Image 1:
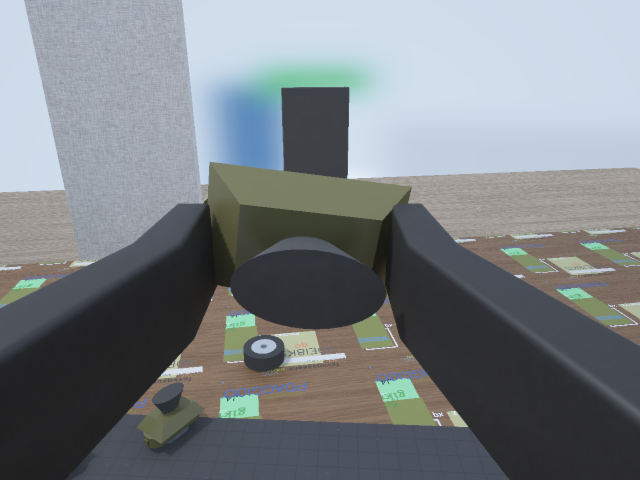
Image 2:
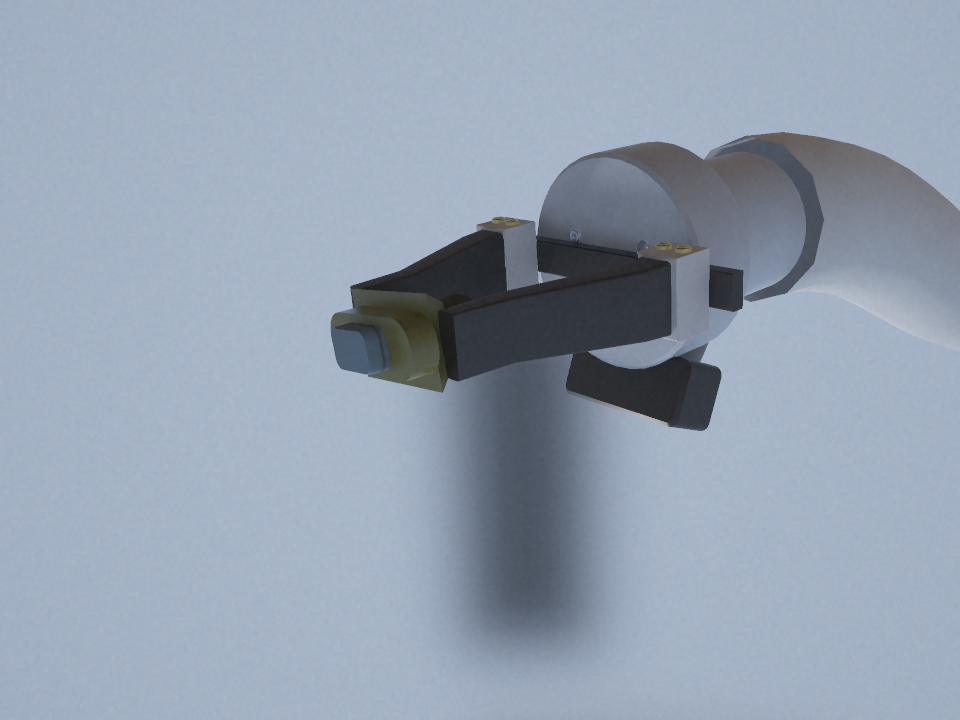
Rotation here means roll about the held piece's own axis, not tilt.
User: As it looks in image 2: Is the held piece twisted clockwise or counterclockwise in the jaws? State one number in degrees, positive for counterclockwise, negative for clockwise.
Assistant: 8
